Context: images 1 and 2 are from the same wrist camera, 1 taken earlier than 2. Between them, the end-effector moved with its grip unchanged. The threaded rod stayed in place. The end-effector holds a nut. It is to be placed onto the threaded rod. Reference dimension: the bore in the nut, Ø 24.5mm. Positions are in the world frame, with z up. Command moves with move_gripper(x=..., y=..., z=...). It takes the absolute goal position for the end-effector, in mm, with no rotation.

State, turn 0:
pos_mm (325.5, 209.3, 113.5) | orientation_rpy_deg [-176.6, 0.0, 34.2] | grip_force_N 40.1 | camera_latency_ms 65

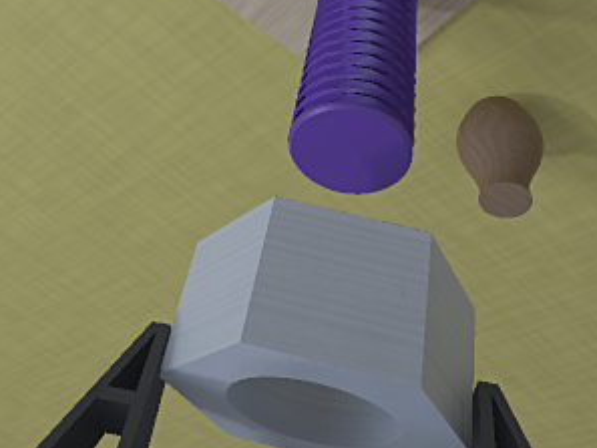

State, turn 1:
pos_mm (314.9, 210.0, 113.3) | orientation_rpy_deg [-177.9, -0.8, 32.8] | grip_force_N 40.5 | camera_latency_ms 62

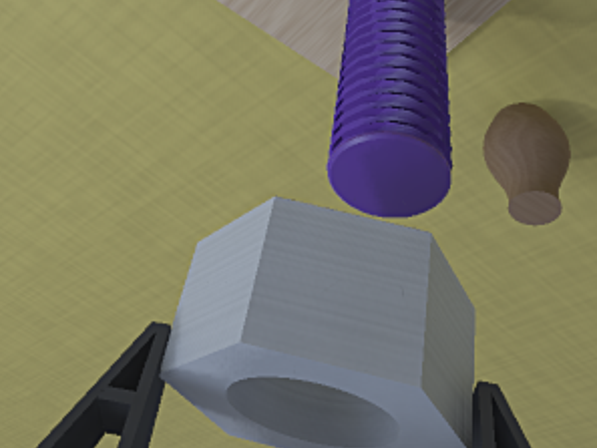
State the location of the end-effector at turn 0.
(325.5, 209.3, 113.5)
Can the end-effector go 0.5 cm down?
move_gripper(x=314.9, y=210.0, z=108.3)
